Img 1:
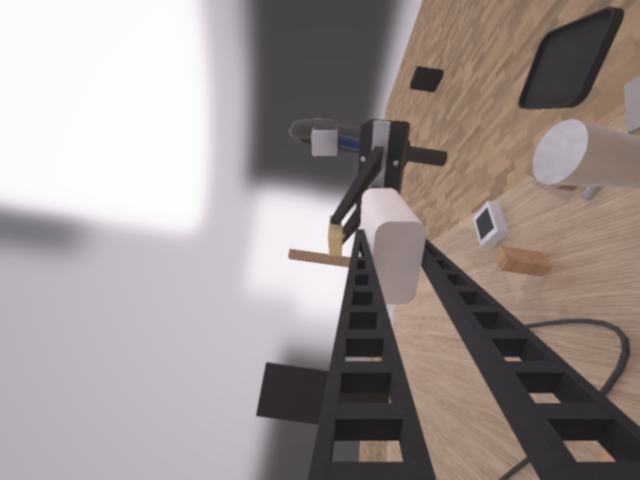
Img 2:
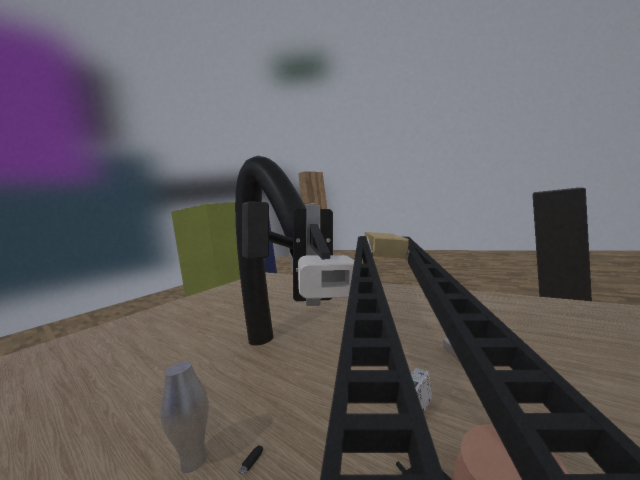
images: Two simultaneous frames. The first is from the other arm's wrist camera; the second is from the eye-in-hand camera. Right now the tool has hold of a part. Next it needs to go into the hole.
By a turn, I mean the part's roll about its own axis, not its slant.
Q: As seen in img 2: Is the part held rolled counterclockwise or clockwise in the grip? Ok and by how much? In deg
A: clockwise, 4°
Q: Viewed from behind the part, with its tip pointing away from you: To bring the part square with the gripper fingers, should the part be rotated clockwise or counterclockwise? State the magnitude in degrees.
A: counterclockwise, 4°
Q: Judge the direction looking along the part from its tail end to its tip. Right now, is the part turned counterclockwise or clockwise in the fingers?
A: clockwise
